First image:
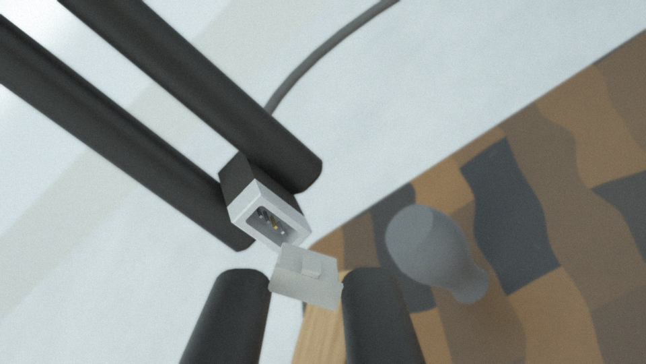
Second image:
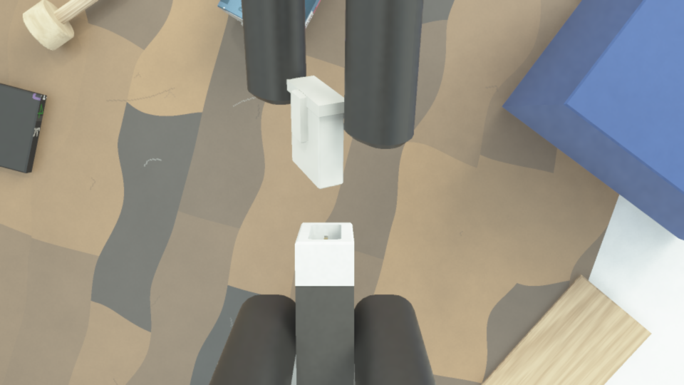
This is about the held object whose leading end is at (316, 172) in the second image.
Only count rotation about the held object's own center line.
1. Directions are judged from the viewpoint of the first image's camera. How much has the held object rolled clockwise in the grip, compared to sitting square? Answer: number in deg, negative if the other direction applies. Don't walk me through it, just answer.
19

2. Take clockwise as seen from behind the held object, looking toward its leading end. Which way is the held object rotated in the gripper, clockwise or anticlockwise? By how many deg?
clockwise, 19°

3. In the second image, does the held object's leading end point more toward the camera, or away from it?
away

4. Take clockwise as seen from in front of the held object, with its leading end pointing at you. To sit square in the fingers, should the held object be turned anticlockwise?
no
